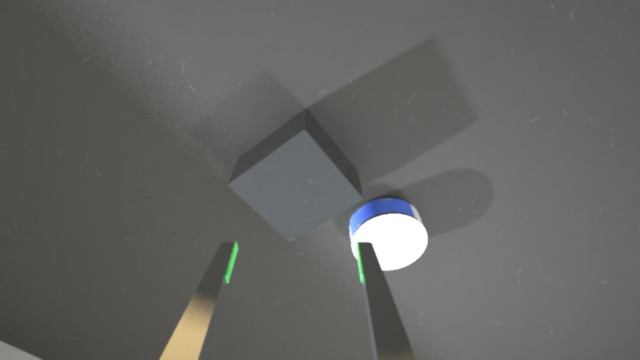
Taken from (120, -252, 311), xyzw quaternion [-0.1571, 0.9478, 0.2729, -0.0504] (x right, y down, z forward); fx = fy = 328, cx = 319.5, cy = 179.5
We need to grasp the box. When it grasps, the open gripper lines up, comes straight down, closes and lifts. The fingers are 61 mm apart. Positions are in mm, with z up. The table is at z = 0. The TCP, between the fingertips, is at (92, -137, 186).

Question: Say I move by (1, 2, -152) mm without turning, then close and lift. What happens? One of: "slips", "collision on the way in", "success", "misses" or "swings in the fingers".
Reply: slips

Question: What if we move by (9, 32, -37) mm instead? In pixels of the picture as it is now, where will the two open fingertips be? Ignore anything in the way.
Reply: (226, 235) and (319, 235)

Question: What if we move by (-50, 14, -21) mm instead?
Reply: (320, 256) and (419, 256)

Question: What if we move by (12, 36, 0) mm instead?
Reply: (204, 284) and (313, 284)

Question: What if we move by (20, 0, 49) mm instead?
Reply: (157, 323) and (319, 322)
